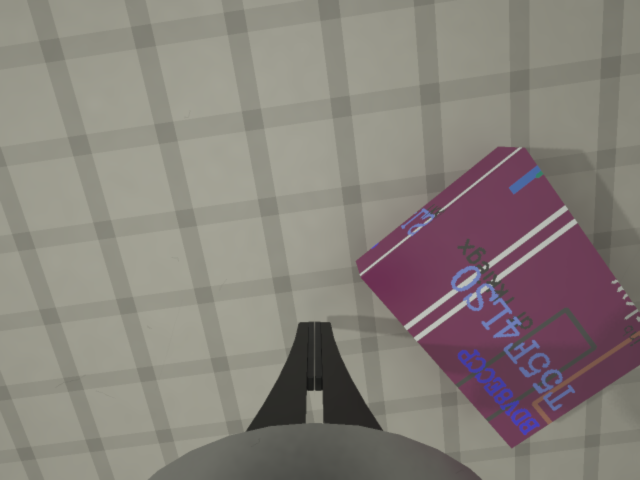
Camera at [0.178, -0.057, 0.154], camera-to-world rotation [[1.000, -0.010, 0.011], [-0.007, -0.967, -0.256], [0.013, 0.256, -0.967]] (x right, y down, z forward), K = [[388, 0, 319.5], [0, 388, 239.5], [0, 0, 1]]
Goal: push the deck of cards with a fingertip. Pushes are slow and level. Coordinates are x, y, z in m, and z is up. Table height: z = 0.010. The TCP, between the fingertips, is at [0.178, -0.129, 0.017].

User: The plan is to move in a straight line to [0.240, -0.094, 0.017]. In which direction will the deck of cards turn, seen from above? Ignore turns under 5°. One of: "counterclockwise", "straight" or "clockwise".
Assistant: clockwise
